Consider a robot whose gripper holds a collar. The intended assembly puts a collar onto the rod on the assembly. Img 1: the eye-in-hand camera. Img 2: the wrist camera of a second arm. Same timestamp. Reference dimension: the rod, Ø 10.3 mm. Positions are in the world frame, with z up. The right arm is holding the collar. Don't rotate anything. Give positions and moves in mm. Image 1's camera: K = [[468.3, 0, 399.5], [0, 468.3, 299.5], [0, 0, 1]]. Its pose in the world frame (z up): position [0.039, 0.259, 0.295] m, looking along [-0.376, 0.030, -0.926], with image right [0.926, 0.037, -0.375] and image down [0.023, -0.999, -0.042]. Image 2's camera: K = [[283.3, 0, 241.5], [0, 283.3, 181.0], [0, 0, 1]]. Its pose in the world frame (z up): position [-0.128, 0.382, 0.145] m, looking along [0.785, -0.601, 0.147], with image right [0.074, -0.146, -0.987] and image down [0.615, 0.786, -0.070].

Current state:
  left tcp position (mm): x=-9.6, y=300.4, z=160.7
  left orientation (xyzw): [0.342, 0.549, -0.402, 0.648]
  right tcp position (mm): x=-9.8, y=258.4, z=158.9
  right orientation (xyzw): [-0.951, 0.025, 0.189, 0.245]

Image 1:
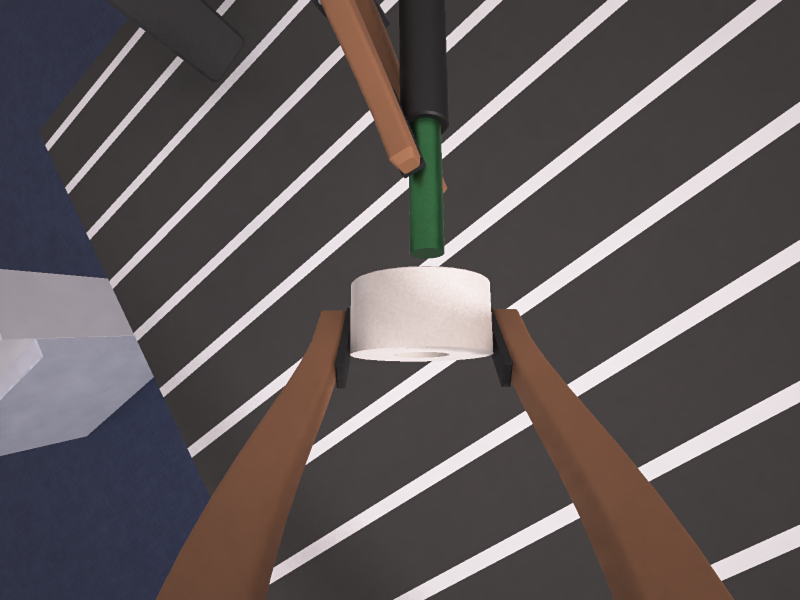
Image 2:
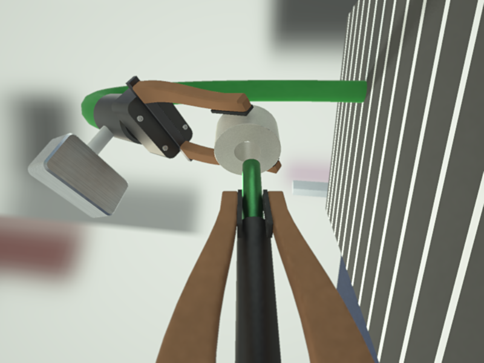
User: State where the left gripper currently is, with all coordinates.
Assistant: x=-9.6, y=300.4, z=160.7

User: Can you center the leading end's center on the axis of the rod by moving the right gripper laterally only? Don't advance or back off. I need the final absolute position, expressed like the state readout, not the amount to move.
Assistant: x=-8.1, y=258.3, z=156.9
